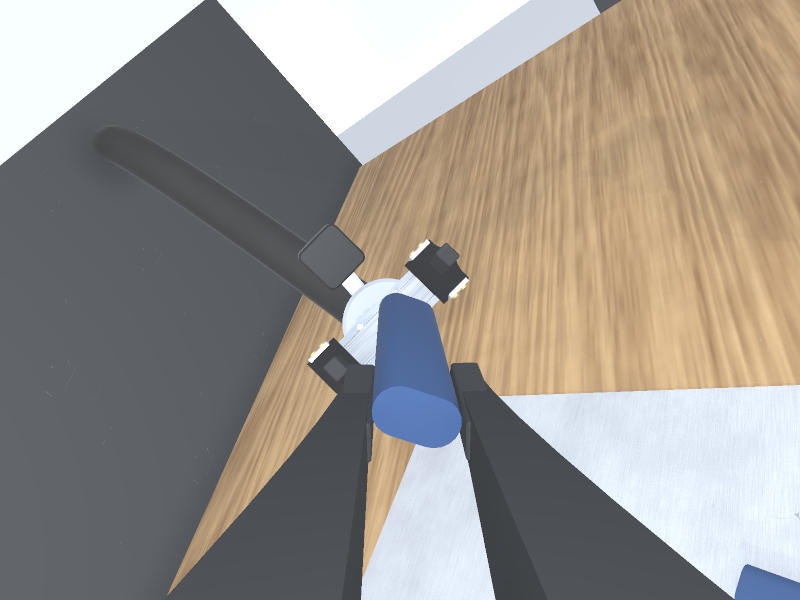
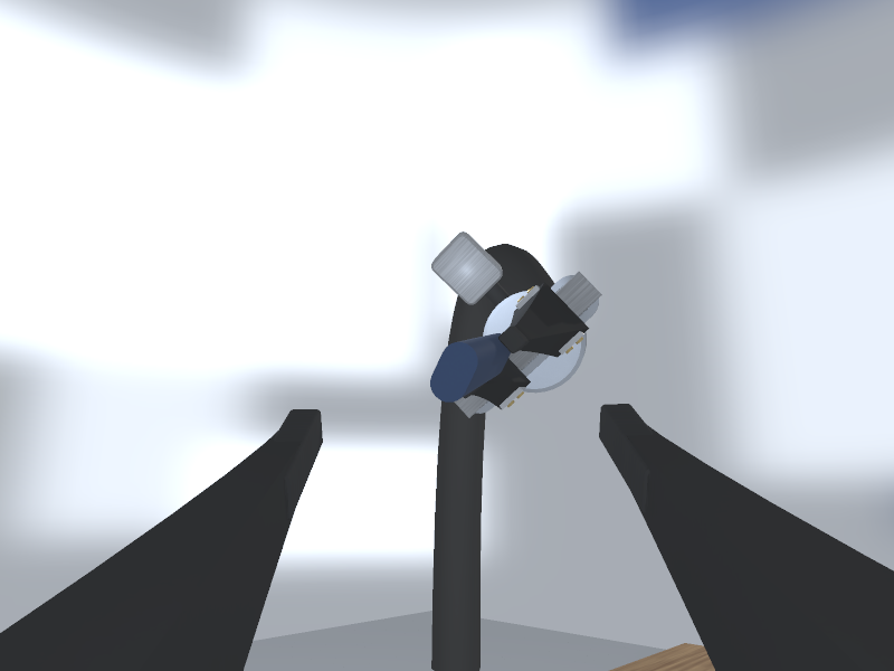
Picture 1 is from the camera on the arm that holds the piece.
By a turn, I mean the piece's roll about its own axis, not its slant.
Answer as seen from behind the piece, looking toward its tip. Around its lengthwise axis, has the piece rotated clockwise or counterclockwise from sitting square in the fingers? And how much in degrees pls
clockwise, 21 degrees
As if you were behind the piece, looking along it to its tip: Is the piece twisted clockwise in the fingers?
yes
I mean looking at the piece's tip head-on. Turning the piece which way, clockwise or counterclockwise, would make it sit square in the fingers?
clockwise
